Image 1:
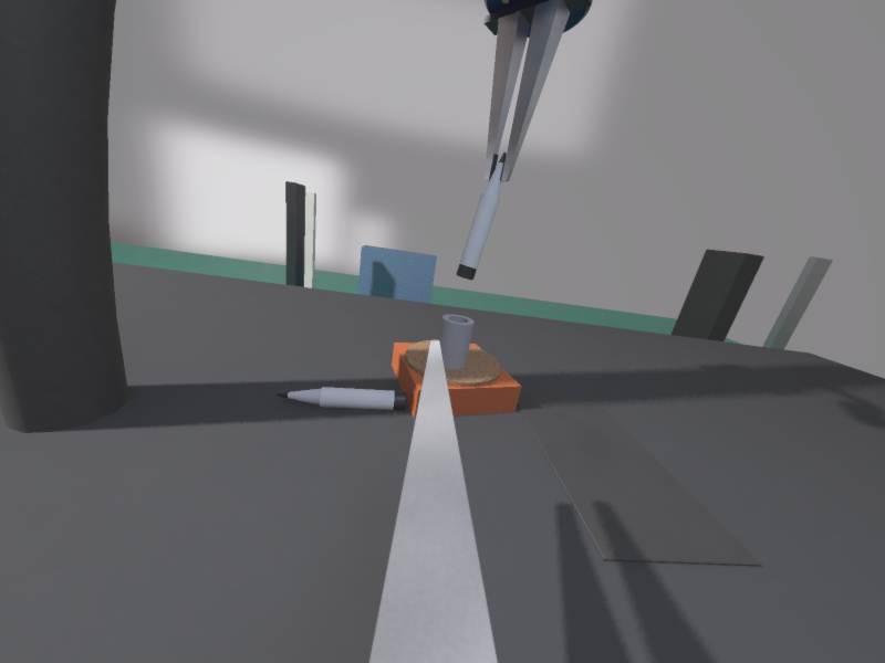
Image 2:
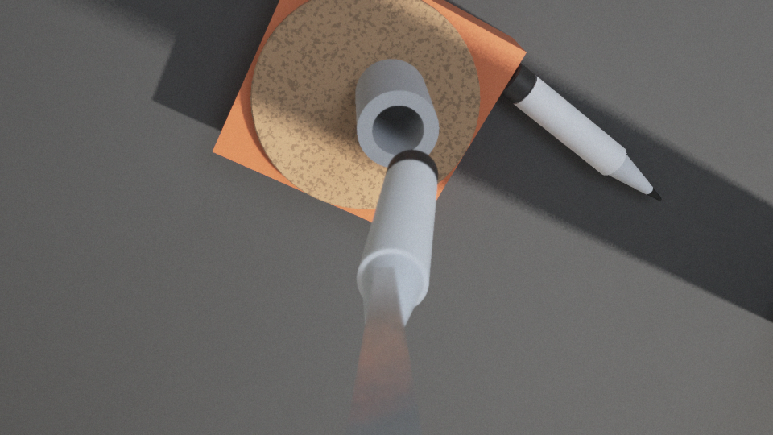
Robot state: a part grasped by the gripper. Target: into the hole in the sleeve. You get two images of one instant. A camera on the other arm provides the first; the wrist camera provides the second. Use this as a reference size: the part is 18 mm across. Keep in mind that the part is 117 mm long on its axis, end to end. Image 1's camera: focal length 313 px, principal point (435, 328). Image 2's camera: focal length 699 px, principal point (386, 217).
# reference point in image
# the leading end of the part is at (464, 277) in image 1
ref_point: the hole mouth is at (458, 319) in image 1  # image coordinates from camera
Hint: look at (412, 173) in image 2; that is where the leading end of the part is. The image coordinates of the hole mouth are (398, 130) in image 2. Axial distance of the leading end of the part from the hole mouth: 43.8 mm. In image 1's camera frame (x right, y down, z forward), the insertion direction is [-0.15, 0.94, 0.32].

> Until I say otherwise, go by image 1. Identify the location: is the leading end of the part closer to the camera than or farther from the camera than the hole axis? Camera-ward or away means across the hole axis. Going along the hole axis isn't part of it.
Closer
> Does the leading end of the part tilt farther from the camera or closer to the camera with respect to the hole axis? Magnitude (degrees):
Closer, 5 deg
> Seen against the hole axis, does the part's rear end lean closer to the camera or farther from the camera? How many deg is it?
Farther, 5 deg
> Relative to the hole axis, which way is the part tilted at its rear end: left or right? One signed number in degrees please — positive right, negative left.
8
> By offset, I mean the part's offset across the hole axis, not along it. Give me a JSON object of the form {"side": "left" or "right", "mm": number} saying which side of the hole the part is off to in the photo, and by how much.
{"side": "left", "mm": 1}
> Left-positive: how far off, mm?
1 mm
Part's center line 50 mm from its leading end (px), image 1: (480, 226)
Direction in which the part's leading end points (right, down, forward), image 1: [-0.29, 0.93, 0.24]
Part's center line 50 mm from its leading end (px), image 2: (401, 233)
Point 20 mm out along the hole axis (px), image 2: (401, 148)
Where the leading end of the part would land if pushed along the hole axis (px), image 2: (403, 130)
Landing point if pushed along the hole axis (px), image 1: (456, 319)
